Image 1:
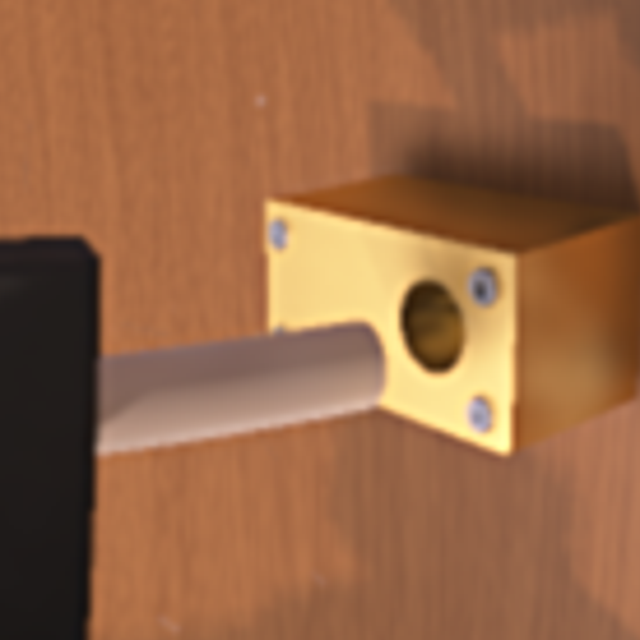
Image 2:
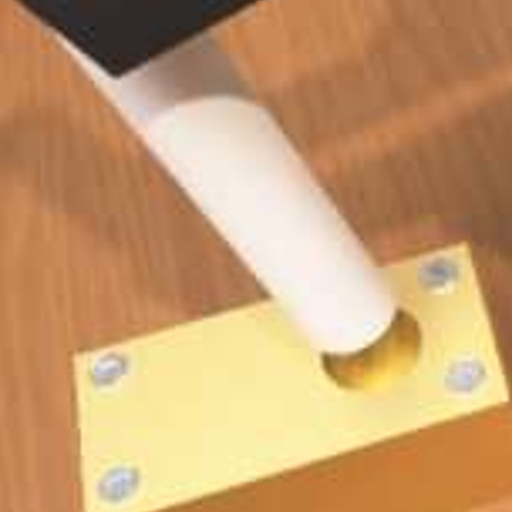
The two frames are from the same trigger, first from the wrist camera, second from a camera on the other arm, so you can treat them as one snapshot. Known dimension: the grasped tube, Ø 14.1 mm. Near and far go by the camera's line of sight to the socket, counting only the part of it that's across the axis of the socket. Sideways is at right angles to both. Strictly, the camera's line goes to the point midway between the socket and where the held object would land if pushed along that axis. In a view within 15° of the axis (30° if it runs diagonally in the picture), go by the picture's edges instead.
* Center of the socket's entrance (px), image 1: (431, 327)
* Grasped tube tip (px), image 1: (363, 363)
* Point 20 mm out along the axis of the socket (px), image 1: (334, 356)
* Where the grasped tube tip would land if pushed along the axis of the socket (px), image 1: (431, 342)
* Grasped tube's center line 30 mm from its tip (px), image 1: (187, 392)
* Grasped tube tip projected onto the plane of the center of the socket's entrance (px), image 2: (374, 360)
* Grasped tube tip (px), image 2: (350, 313)
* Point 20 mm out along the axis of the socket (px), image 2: (337, 279)

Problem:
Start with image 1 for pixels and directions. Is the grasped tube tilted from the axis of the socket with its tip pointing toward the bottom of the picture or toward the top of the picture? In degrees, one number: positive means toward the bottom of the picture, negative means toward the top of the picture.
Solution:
6

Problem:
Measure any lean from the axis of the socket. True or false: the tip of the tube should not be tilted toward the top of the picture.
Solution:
False
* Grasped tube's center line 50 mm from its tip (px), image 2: (189, 102)

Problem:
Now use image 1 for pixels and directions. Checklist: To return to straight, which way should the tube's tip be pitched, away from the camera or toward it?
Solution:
The tip should be pitched 6° away from the camera.
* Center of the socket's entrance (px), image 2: (371, 347)

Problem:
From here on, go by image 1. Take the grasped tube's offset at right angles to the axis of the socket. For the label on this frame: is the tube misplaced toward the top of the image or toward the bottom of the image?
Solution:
Bottom

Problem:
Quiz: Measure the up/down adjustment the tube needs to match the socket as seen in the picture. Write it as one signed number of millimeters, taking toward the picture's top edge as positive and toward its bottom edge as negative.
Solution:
+2.3 mm
